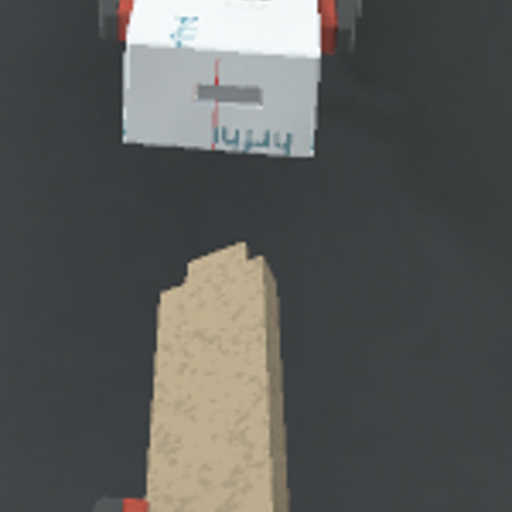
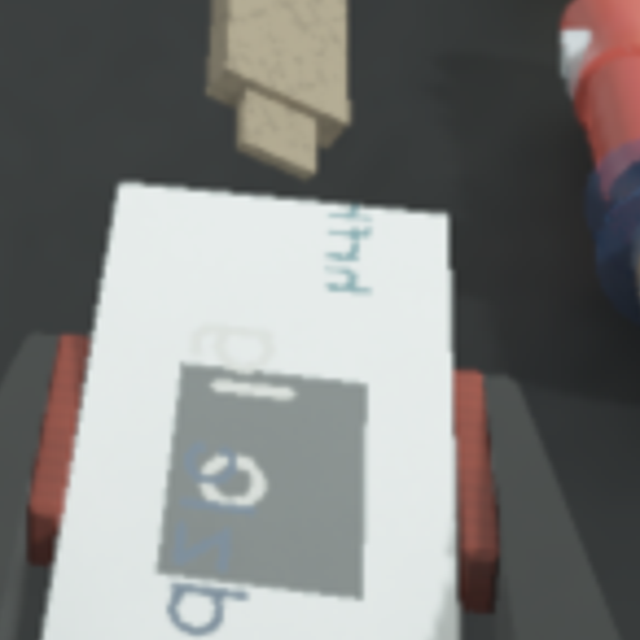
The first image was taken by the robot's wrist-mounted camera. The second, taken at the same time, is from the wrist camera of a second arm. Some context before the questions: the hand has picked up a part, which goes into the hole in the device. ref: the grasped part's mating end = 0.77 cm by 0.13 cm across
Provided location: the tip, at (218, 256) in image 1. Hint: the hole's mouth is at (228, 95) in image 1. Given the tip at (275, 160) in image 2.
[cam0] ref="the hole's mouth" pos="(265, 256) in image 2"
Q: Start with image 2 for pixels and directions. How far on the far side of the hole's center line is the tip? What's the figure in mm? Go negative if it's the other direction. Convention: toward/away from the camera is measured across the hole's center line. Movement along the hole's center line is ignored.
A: 11

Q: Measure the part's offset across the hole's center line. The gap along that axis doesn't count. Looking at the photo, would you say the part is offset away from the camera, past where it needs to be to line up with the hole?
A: Yes

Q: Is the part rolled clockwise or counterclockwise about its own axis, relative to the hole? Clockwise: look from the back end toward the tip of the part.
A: counterclockwise

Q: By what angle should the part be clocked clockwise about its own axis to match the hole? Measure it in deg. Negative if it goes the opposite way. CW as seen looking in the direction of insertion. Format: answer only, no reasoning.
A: 27.4

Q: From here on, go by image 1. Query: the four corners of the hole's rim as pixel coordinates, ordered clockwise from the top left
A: (195, 85), (261, 90), (260, 106), (195, 101)

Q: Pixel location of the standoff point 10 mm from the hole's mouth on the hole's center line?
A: (225, 133)

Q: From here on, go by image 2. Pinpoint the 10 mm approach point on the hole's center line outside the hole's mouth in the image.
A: (273, 163)

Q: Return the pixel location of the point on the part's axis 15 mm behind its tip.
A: (278, 46)

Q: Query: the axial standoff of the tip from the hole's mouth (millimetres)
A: 21 mm

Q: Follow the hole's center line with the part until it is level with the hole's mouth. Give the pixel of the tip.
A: (261, 348)

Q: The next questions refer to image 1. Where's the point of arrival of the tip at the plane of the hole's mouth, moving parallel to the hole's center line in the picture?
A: (225, 167)

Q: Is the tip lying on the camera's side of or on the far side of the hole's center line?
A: far side

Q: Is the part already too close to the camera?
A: No
